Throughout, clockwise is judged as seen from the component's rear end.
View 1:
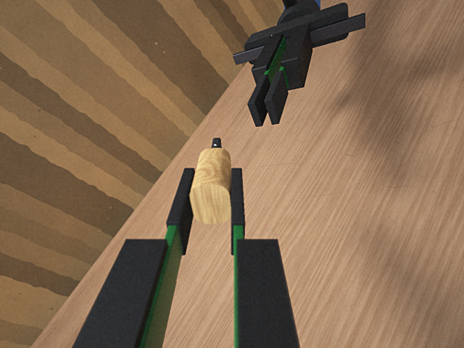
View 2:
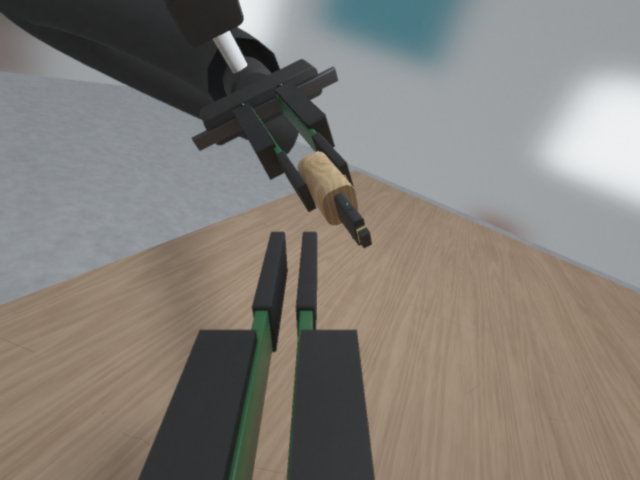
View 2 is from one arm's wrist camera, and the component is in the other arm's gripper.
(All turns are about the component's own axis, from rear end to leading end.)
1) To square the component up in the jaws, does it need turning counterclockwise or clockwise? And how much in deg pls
Clockwise, 4 degrees
